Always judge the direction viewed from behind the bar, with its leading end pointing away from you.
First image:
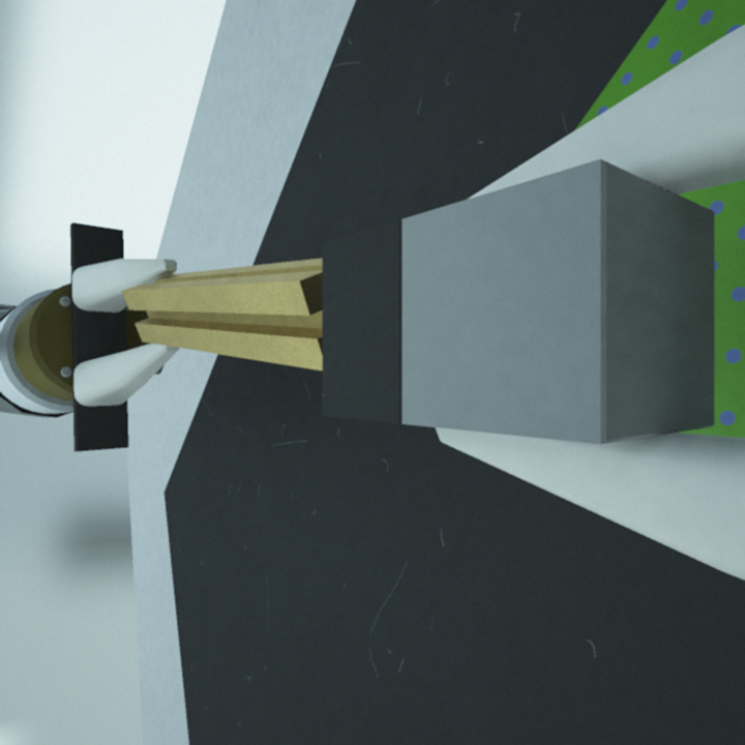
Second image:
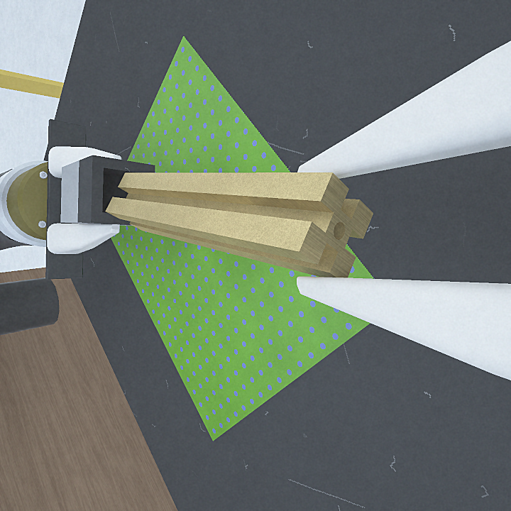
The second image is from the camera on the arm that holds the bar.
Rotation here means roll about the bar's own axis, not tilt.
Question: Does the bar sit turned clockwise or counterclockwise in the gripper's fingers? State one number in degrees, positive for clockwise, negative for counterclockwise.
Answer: 23
